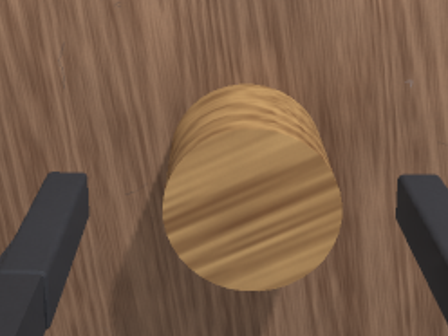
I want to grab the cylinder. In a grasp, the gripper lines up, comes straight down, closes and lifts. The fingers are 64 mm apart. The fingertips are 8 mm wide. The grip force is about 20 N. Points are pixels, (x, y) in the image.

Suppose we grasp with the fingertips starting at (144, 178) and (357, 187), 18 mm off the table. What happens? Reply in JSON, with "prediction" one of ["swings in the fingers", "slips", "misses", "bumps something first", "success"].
{"prediction": "success"}
